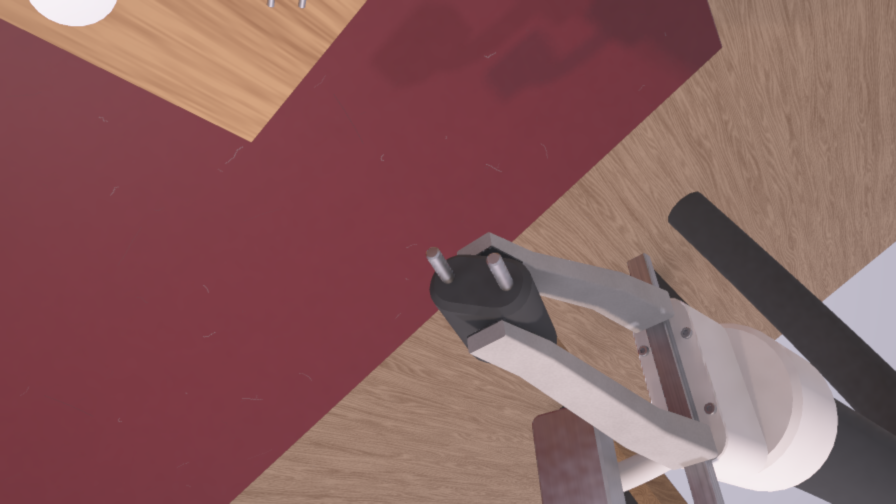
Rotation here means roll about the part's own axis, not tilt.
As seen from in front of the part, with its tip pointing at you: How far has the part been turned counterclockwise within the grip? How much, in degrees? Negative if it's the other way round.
-22
